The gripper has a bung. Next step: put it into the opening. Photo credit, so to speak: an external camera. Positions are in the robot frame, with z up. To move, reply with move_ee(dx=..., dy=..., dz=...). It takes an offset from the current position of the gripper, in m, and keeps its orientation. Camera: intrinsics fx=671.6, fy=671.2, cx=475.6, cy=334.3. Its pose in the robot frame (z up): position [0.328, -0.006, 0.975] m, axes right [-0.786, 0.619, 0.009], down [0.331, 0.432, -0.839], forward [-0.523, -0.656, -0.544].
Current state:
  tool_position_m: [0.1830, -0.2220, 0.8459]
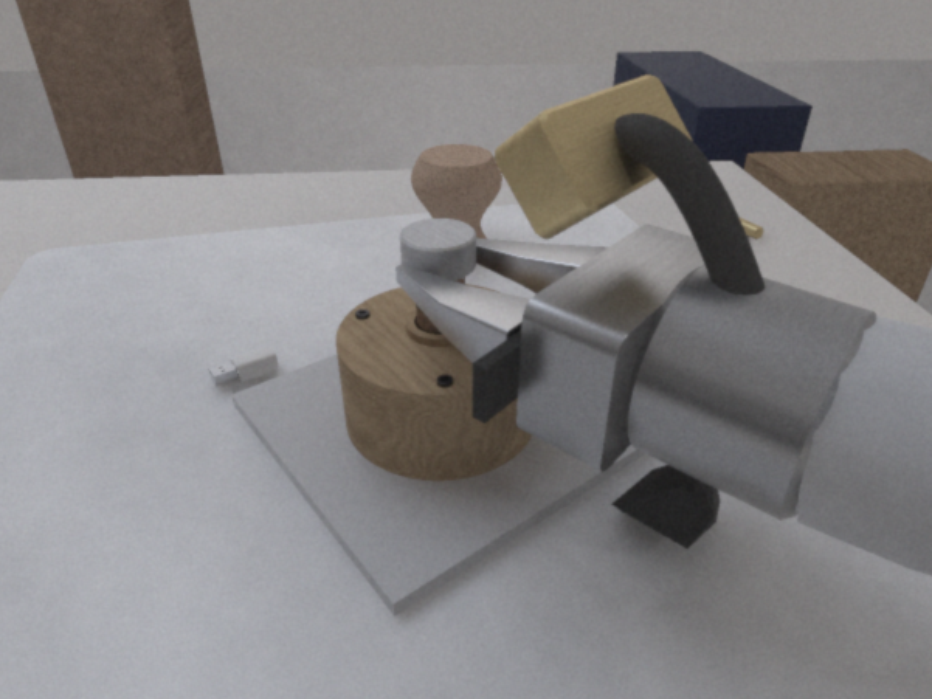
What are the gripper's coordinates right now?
[0.1830, -0.2220, 0.8459]

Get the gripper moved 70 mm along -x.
move_ee(dx=-0.0700, dy=0.0000, dz=0.0000)
